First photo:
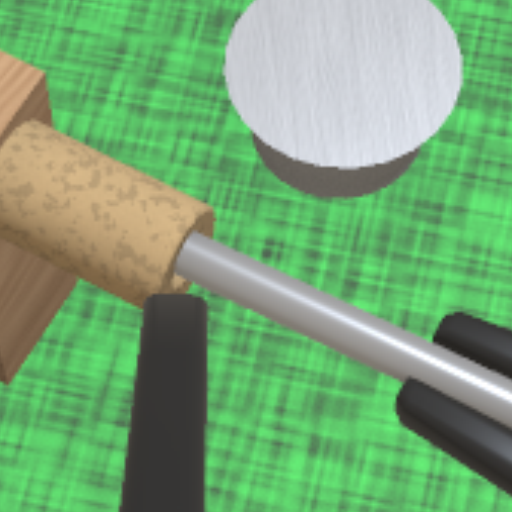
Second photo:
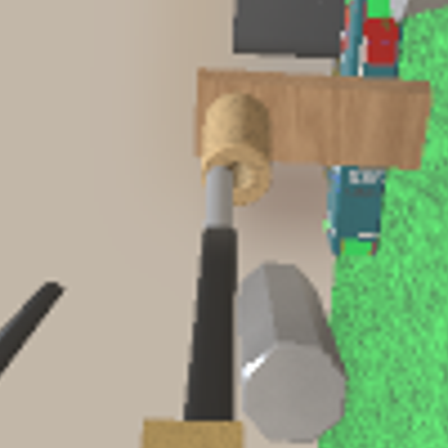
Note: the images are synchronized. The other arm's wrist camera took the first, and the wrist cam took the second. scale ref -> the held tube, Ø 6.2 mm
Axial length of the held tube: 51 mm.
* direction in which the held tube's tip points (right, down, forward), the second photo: [0.00, -0.54, 0.84]
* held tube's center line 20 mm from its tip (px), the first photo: [322, 317]
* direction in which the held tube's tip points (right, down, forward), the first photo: [-0.88, -0.44, 0.18]
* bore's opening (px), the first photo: [186, 263]
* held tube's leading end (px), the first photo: [185, 253]
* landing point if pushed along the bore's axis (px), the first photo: [184, 252]

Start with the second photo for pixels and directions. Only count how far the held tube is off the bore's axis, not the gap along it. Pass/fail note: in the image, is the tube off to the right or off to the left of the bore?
Off to the left

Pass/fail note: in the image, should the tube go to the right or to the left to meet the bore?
To the right
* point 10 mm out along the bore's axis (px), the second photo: [235, 198]
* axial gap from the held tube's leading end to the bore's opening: 0 mm
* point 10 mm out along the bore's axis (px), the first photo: [252, 296]

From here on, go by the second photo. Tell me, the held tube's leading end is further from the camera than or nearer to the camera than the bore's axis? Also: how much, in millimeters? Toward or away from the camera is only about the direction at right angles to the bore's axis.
0 mm
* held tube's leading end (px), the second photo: [220, 178]
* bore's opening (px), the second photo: [236, 176]
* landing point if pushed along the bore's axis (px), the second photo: [220, 177]
